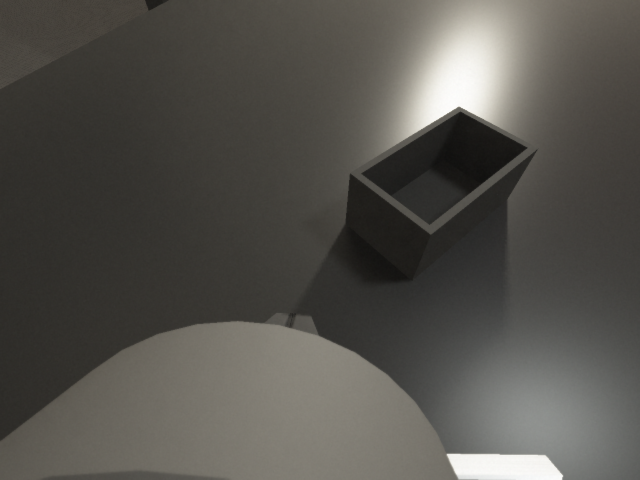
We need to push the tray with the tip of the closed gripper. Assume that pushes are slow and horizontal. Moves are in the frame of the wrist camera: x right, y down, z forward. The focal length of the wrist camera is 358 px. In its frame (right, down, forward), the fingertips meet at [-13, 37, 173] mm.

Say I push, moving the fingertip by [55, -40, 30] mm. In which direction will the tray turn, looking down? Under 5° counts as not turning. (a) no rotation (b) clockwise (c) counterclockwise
a
